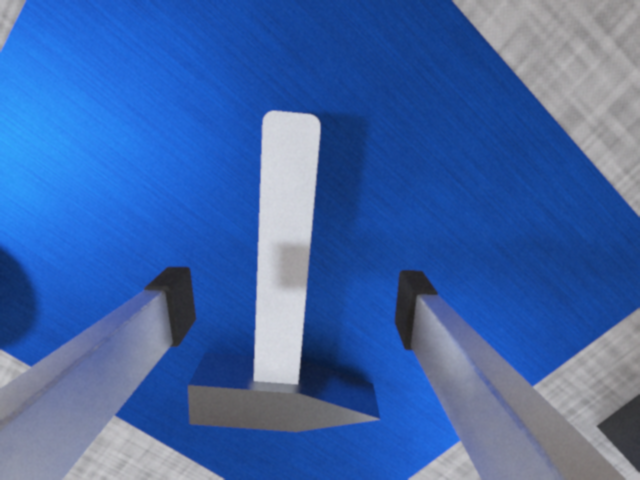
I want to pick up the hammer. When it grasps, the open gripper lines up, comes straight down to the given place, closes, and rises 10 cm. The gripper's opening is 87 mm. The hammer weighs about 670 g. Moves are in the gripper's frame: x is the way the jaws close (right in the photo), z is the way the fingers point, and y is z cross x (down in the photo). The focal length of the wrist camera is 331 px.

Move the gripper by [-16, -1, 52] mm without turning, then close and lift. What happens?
It swings in the fingers, since they grip too far from its center of mass.
